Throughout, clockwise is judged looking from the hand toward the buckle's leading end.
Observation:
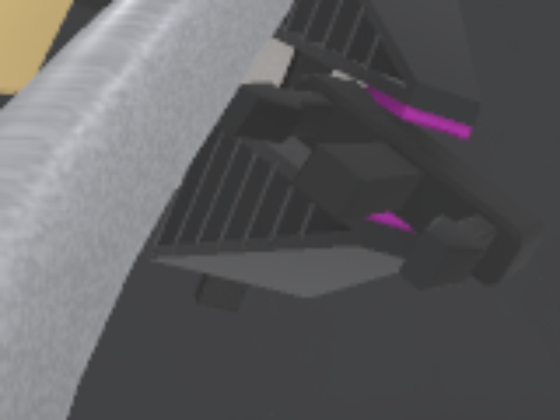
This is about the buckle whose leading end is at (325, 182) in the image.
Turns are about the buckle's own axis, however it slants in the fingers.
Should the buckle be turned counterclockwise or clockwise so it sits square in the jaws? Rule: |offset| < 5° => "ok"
Clockwise

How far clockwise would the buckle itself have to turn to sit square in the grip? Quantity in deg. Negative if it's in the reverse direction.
14
